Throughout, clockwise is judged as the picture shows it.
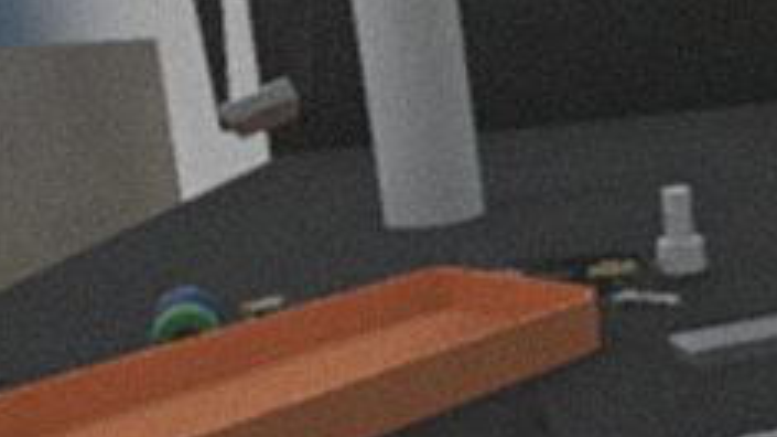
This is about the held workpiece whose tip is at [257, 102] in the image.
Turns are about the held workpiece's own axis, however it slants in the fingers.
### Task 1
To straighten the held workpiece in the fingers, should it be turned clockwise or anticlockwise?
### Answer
clockwise

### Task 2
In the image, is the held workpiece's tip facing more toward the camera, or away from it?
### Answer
toward
